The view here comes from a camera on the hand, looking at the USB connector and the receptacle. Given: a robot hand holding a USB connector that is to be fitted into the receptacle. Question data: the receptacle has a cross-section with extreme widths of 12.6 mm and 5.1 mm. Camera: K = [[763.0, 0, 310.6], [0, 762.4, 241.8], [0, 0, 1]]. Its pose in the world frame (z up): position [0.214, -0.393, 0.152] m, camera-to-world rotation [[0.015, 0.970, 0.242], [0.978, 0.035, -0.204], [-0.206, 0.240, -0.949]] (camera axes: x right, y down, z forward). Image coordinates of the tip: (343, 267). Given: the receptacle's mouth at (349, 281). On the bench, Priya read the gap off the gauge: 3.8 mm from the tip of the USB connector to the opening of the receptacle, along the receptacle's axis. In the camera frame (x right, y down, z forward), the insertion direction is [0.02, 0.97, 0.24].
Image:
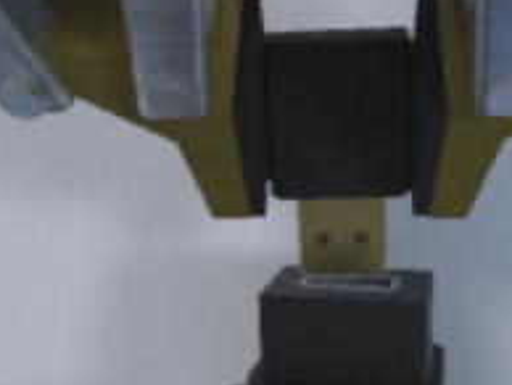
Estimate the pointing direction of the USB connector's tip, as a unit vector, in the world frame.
[0.98, -0.01, -0.21]
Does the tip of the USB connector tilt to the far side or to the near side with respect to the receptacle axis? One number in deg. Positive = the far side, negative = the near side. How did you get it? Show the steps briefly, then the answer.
If it were straight, the USB connector would be seen about 74° from end-on
It's seen about 62° from end-on
Its back end leans 74 - 62 = 12° to the near side, so its tip points to the far side
Answer: 12
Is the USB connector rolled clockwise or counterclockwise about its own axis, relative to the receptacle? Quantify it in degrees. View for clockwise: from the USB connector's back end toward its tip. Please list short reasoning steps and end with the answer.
Across its tip, its midline runs from (301, 268) to (385, 266)
Matched to the receptacle, that would run from (302, 265) to (385, 269)
So it's rolled about 10° counterclockwise
Answer: Counterclockwise, 10°
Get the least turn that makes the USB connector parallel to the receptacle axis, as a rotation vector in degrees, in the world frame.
[0, -12, 1]
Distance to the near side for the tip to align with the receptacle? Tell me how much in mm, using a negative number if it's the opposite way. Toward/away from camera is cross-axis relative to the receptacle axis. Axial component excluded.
-5.3
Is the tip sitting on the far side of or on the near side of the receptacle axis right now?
Near side
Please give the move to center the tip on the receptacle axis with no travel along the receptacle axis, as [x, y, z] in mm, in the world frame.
[0.0, 0.0, -5.4]
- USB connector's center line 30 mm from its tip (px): (336, 56)
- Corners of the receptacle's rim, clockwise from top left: (312, 275), (393, 278), (389, 288), (305, 284)
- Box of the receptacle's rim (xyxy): [305, 275, 393, 288]
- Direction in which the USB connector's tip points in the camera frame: [0.05, 0.90, 0.44]
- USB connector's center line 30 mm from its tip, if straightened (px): (342, 50)
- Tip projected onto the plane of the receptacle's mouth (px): (343, 292)
